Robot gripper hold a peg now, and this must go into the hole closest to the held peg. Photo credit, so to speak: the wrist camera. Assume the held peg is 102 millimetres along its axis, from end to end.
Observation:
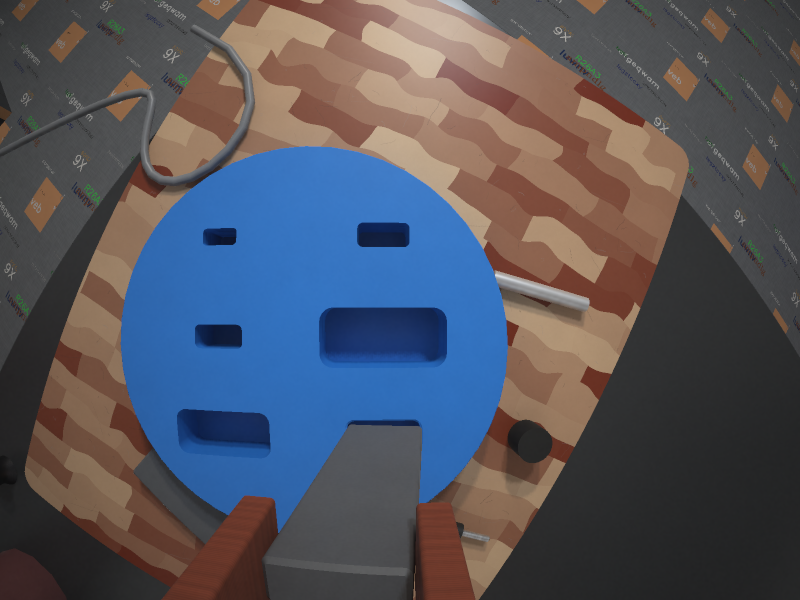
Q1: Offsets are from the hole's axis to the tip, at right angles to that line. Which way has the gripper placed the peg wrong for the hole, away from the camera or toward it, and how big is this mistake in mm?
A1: Toward the camera, 7.2 mm.

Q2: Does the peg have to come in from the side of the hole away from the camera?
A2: No
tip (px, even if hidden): (384, 438)
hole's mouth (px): (383, 438)
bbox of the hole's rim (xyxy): [346, 420, 420, 454]
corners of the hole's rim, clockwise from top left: (346, 421), (420, 420), (420, 453), (347, 454)
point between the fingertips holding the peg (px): (346, 546)
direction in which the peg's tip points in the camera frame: [0.06, 0.00, 1.00]
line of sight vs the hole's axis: 16.6°
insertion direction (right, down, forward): [-0.06, 0.02, 1.00]
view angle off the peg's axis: 18.5°
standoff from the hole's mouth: 25.2 mm
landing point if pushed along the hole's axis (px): (383, 423)
